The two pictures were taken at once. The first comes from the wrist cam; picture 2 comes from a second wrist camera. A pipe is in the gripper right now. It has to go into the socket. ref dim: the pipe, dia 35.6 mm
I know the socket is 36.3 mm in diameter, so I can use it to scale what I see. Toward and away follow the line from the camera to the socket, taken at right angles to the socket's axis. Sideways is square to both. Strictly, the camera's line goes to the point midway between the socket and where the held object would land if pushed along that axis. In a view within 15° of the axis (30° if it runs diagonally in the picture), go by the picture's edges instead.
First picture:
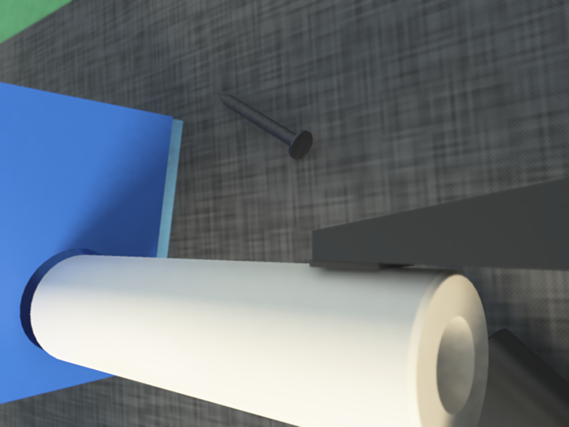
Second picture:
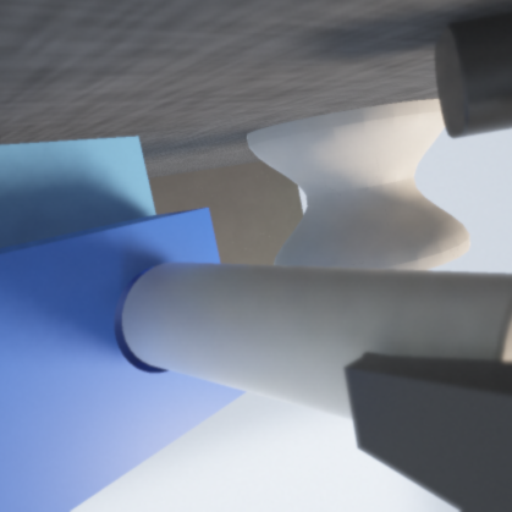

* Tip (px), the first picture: (82, 307)
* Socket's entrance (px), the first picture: (72, 300)
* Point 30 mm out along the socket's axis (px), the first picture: (125, 325)
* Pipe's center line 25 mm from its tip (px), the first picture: (126, 314)
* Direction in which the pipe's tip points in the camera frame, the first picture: [-0.77, 0.03, 0.64]
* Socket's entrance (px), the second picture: (162, 318)
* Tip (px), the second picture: (174, 314)
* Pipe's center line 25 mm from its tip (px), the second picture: (216, 320)
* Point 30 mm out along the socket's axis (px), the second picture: (226, 318)
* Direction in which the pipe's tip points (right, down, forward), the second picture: [-0.77, 0.03, 0.64]
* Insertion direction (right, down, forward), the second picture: [-0.87, 0.09, 0.49]
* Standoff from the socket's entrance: 4.6 mm
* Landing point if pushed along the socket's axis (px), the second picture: (164, 314)
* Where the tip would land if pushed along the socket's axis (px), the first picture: (75, 304)
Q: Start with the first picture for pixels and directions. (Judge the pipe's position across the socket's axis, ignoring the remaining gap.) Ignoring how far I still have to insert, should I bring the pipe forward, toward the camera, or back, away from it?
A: I should bring it forward.
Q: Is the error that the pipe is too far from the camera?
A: Yes
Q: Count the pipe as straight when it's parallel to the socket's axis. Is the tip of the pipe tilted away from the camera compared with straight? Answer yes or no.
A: yes
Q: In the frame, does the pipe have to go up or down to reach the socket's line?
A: It has to go up in the frame.
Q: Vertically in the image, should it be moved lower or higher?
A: Higher
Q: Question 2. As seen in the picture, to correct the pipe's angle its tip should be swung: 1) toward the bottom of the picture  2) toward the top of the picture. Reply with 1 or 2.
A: 2
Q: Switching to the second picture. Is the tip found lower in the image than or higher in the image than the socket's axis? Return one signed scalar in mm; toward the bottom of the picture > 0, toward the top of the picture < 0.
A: -1.6
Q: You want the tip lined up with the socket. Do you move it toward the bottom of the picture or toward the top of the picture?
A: Down
